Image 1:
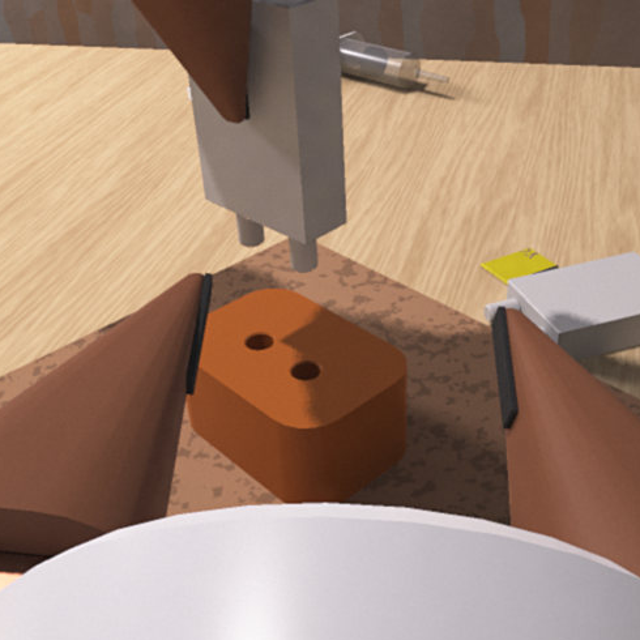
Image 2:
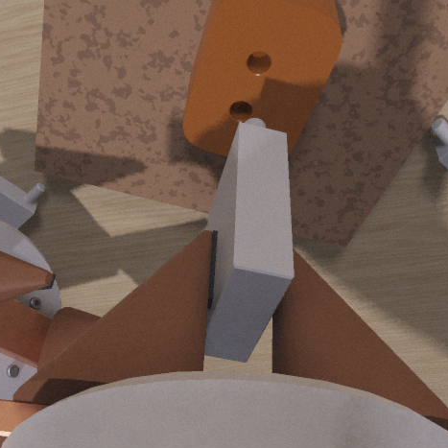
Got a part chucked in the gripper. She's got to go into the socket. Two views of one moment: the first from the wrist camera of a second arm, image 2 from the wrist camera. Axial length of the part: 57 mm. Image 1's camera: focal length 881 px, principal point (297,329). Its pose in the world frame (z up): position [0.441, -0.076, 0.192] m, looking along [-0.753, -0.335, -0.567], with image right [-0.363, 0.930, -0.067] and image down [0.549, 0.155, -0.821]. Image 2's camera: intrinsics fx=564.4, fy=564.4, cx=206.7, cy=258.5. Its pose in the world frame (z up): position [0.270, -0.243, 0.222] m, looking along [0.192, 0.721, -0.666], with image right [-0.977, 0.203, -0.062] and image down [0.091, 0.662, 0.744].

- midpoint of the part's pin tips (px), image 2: (245,151)
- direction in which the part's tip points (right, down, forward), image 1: [0.07, 0.82, 0.57]
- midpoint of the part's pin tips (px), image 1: (277,254)

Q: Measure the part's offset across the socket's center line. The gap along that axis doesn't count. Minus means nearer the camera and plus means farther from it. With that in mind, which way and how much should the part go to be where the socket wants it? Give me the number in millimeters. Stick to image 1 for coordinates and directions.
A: +1.7 mm

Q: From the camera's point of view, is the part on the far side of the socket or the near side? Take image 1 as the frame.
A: The near side
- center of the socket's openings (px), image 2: (249,88)
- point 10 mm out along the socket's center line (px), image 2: (249,106)
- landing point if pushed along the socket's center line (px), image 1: (287,359)
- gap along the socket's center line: 28.9 mm
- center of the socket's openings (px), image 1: (282,355)
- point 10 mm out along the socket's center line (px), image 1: (279,321)
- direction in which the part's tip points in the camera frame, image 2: [0.06, -0.74, 0.67]
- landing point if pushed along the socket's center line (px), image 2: (246,94)

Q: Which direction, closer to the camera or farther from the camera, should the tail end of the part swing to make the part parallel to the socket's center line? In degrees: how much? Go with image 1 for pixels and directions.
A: 0°

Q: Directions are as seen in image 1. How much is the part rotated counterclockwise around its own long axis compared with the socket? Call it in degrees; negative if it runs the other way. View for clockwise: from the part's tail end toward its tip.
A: 2
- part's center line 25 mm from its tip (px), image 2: (243,214)

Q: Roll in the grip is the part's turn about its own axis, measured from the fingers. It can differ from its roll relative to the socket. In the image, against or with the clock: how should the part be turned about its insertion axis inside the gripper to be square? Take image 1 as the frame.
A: against the clock

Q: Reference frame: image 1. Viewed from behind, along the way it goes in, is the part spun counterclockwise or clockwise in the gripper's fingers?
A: clockwise
